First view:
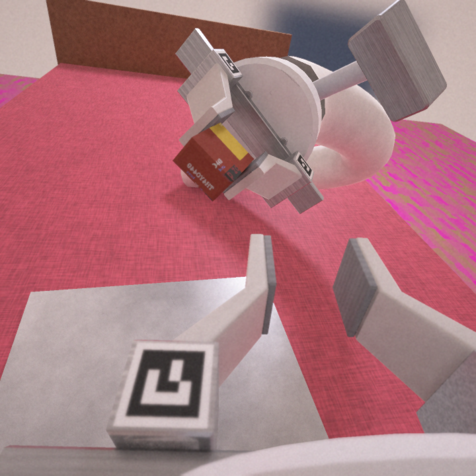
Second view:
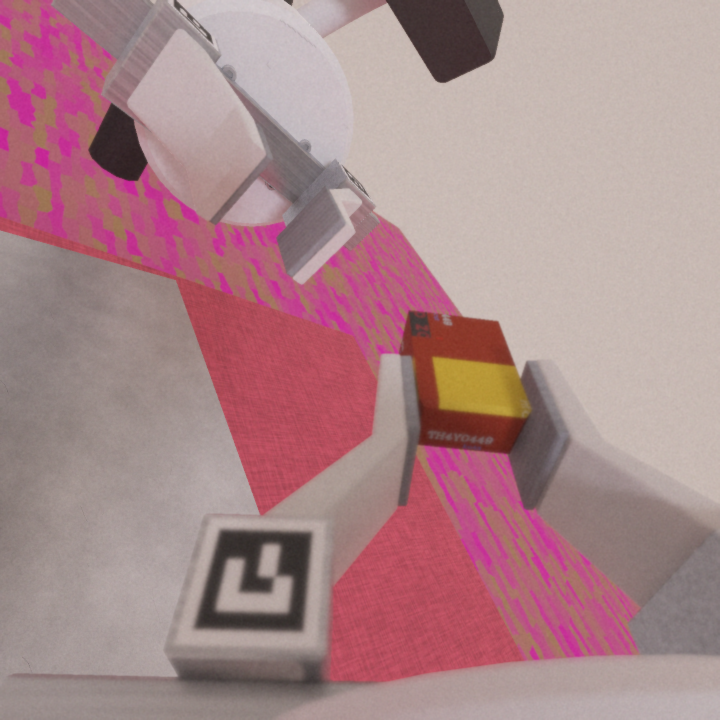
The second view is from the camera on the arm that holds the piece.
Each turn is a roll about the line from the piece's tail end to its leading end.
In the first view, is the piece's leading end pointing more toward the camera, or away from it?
toward

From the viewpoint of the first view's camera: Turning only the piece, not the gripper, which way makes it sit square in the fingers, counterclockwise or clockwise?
clockwise
